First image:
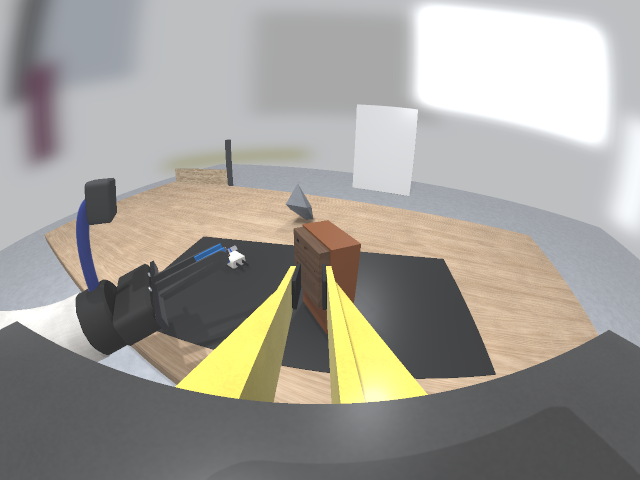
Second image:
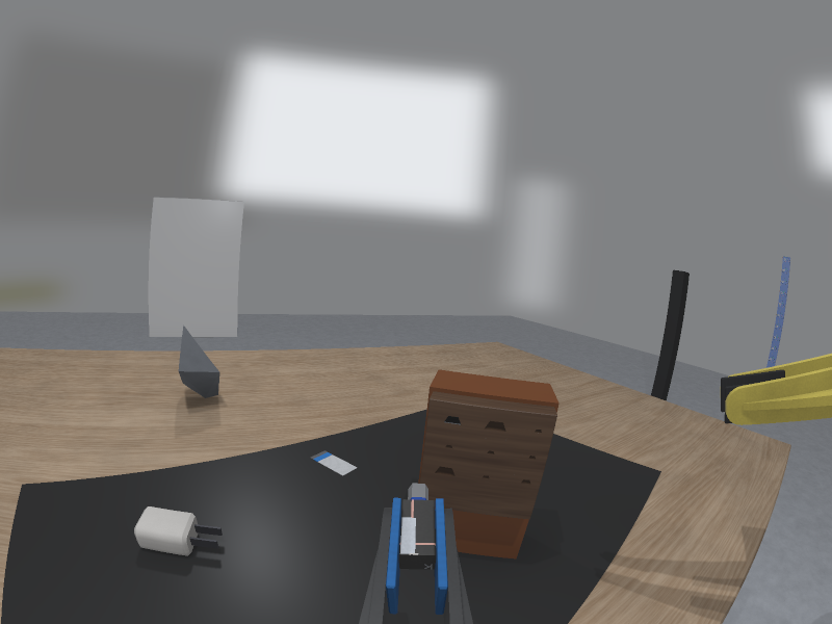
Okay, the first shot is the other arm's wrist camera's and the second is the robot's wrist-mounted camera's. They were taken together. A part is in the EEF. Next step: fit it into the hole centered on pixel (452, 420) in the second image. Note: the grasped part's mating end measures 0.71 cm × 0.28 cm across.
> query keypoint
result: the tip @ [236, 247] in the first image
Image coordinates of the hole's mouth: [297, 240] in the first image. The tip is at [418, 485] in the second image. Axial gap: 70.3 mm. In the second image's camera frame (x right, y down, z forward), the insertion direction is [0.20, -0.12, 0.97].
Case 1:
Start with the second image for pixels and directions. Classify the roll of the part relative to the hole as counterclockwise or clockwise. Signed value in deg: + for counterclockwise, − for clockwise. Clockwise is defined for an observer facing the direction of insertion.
3
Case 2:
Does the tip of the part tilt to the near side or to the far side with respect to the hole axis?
Near side
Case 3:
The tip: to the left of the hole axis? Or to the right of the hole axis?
Left
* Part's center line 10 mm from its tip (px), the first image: [228, 251]
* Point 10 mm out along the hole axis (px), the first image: [289, 242]
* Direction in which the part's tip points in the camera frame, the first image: [0.77, -0.43, 0.47]
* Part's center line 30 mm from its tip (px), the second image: [417, 556]
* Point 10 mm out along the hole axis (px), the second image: [450, 427]
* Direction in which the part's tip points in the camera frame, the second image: [0.02, -0.34, 0.94]
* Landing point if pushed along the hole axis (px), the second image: [444, 412]
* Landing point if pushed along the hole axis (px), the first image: [296, 236]
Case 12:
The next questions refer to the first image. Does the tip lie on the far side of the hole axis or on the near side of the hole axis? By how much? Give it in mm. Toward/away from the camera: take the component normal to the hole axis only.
Far side, 2.5 mm
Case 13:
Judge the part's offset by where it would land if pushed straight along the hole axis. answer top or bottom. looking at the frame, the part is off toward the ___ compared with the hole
top
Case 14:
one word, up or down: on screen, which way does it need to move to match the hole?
down
